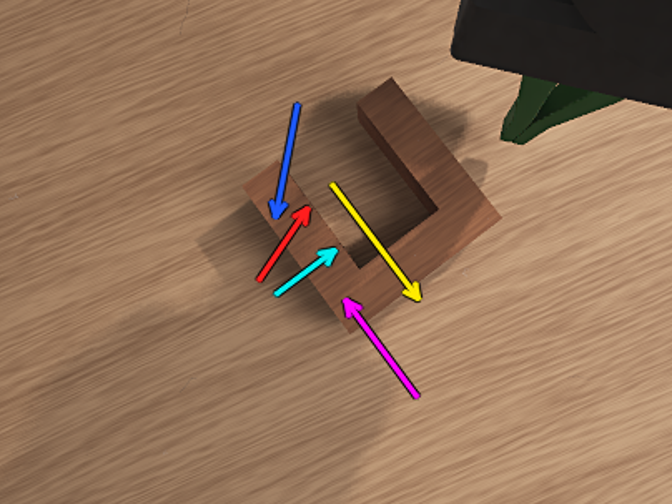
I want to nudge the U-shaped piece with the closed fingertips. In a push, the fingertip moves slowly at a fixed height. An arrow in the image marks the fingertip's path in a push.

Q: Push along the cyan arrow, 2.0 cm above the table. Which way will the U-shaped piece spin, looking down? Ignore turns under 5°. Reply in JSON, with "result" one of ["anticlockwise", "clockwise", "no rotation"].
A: {"result": "no rotation"}
